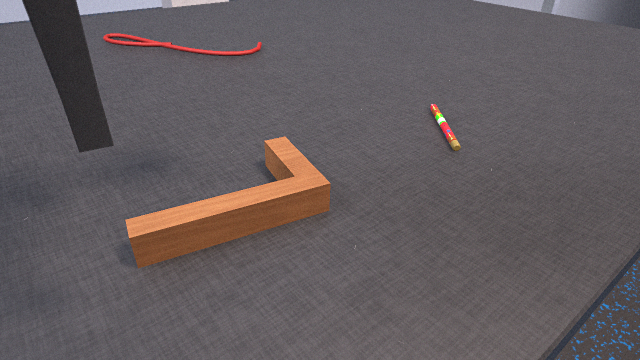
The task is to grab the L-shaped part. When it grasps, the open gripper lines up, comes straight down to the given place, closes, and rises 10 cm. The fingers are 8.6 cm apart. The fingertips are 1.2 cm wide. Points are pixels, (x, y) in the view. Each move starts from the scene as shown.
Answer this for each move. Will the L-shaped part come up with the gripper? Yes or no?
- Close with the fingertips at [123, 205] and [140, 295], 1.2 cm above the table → Yes
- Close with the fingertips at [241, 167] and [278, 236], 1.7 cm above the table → Yes
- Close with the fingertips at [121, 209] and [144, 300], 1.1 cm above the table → Yes
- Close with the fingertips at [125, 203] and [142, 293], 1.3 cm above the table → Yes
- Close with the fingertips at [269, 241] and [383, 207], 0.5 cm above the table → No
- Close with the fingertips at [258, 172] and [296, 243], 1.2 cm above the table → Yes
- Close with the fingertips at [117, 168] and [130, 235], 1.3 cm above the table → No
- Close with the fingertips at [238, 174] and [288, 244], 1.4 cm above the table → Yes
